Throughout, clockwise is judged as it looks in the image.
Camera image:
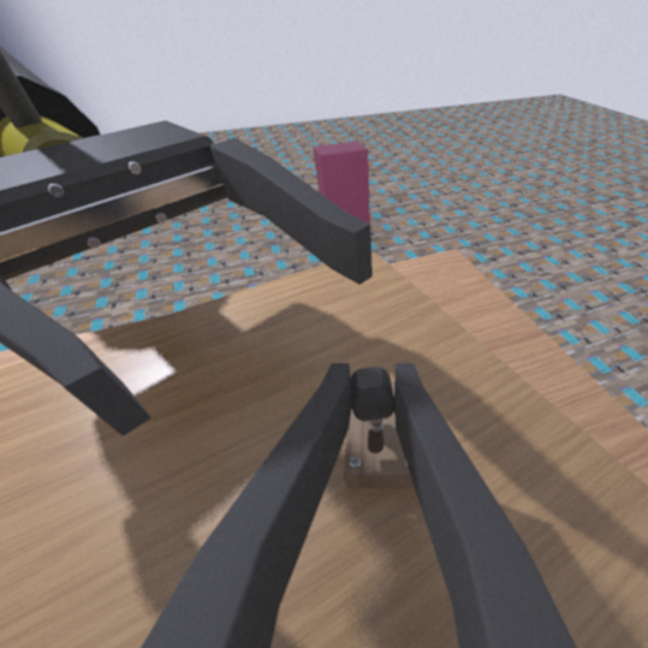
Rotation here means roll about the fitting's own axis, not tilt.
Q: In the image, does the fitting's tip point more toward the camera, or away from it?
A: Away

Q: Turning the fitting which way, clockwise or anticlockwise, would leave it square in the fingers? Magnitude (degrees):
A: Clockwise, 7°
